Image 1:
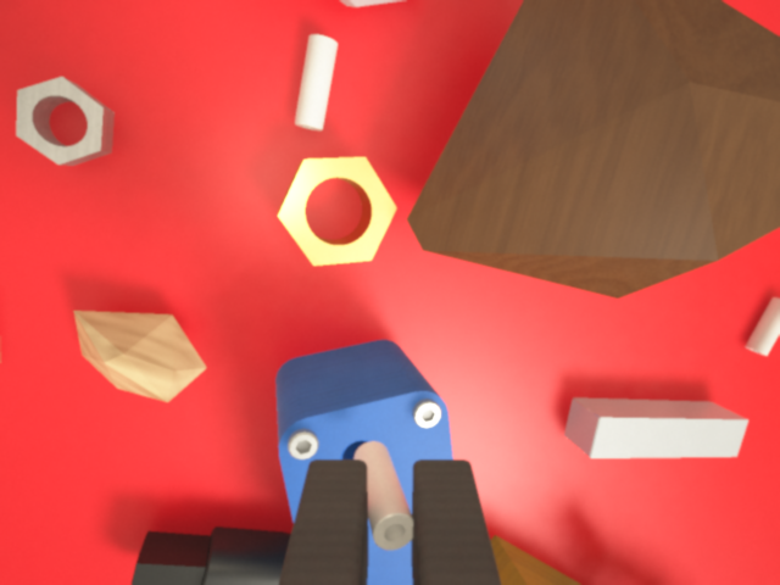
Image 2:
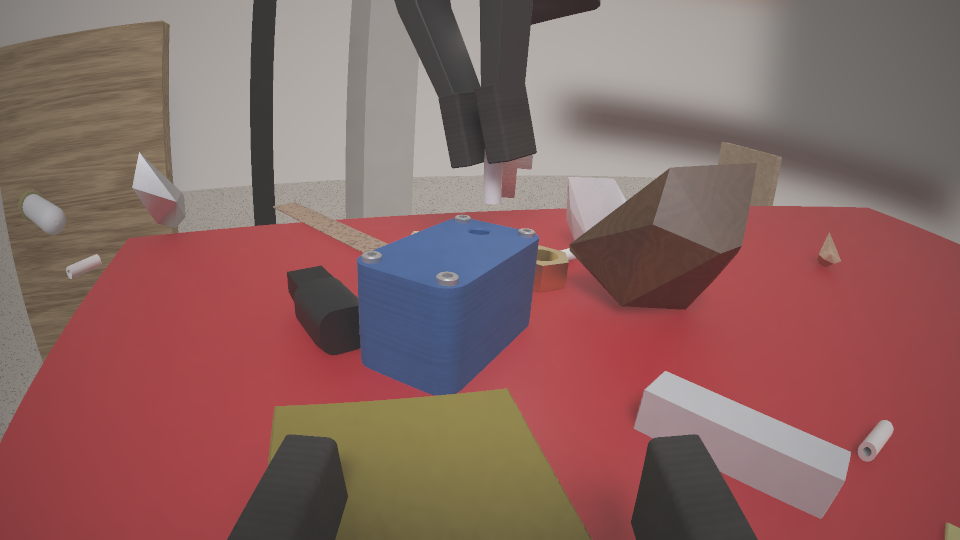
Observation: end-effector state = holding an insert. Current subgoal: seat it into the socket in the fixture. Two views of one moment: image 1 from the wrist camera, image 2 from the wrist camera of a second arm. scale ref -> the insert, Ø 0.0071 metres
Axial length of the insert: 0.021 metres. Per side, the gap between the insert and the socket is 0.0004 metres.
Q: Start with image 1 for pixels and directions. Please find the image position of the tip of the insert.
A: (371, 456)
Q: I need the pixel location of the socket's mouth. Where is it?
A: (360, 458)
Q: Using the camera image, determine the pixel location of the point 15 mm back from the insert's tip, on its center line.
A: (387, 507)
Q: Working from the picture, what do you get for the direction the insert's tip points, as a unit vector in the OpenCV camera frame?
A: [-0.22, -0.25, 0.94]
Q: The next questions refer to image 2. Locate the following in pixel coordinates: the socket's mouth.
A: (479, 231)
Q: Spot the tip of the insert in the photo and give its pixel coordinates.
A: (492, 202)
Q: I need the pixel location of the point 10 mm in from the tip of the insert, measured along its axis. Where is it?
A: (492, 176)
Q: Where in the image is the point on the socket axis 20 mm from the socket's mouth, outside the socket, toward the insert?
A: (482, 179)
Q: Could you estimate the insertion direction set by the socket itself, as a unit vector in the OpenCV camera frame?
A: [-0.08, 0.92, 0.37]
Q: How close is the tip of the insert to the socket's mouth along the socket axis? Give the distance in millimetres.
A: 11 mm
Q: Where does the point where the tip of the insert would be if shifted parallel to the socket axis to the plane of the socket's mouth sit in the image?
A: (490, 227)
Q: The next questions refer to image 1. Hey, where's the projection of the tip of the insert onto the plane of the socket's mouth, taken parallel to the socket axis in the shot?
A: (361, 430)
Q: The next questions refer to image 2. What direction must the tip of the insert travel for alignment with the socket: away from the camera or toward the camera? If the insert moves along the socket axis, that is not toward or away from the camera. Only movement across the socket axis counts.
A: toward
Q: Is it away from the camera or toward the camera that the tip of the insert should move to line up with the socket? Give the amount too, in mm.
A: 5 mm toward
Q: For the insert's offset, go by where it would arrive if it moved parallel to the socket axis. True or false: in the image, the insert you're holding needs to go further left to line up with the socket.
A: True
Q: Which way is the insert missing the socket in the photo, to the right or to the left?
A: It's missing it to the right.
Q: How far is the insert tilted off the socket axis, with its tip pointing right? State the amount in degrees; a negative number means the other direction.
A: 2
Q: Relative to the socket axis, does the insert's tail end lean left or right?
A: left
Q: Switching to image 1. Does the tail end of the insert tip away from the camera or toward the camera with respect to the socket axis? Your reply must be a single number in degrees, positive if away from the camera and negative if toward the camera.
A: 1
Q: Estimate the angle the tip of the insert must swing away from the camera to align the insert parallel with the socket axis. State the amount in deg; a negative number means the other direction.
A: 1
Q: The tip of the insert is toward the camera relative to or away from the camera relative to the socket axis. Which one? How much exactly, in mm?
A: 6 mm toward
